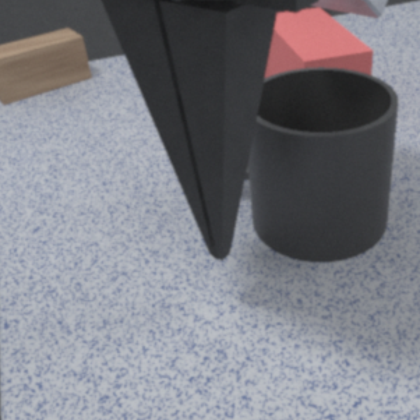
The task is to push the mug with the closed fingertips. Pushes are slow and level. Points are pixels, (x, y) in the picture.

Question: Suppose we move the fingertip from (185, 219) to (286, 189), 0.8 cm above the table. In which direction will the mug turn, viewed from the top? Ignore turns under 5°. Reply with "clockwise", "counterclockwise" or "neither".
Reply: clockwise
